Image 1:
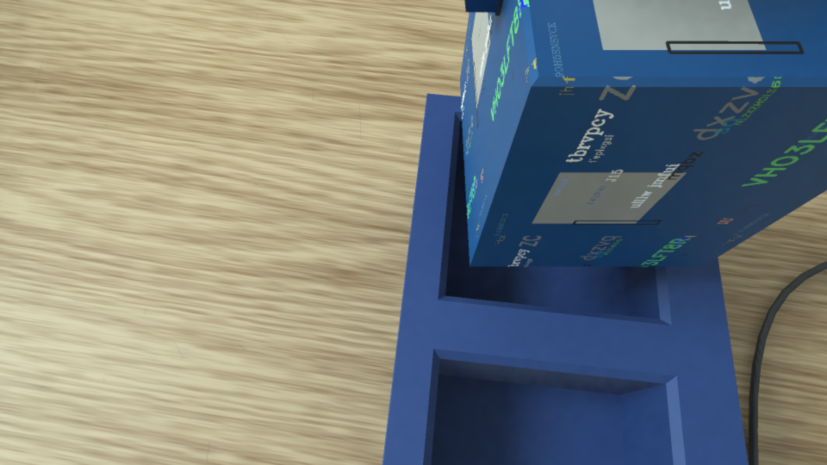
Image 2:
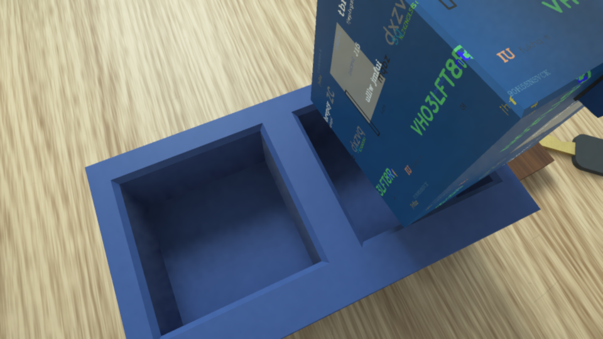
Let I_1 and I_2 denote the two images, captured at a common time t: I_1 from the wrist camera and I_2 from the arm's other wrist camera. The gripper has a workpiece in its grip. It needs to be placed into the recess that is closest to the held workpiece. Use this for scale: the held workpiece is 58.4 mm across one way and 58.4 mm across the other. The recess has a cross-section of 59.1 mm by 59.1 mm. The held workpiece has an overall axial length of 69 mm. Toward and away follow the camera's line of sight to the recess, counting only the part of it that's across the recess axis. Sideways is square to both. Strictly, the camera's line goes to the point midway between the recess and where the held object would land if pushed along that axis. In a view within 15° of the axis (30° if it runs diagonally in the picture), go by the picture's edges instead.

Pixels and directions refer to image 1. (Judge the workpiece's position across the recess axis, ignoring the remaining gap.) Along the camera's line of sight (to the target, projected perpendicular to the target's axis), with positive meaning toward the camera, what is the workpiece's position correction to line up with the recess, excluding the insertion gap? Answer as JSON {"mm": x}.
{"mm": 5.7}
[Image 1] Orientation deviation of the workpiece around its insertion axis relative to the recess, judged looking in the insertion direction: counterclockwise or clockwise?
counterclockwise
